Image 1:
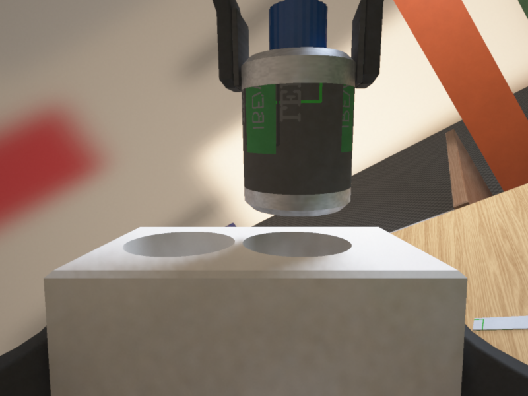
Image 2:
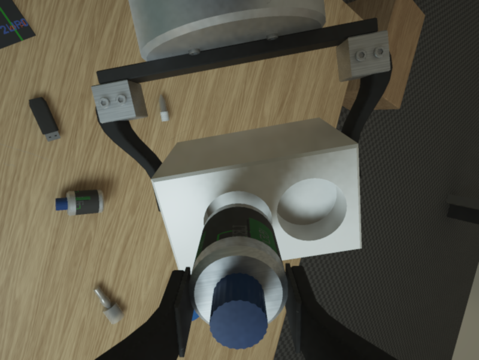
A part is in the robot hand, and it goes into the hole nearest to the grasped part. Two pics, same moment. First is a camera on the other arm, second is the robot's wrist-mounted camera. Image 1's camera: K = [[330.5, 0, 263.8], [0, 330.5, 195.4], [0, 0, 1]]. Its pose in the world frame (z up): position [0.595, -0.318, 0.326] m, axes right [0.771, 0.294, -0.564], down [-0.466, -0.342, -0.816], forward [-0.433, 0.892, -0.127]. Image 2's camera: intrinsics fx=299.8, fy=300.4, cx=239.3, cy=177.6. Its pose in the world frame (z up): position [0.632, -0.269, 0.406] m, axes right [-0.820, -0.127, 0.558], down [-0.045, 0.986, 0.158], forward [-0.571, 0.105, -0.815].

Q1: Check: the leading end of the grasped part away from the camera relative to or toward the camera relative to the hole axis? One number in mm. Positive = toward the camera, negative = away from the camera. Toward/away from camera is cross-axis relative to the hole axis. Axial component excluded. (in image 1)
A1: 0.3
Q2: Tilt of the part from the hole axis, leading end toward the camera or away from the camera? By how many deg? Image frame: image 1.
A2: 6° away
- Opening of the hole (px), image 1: [296, 242]
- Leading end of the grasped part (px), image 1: [296, 204]
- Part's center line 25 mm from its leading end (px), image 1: [297, 115]
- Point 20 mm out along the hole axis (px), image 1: [296, 173]
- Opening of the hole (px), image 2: [238, 222]
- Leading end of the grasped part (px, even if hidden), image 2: [238, 235]
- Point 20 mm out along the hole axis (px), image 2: [238, 248]
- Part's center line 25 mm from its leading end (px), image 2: [238, 268]
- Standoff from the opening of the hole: 11.0 mm
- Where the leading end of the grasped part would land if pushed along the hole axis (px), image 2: [238, 222]
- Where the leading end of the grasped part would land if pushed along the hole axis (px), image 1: [296, 242]
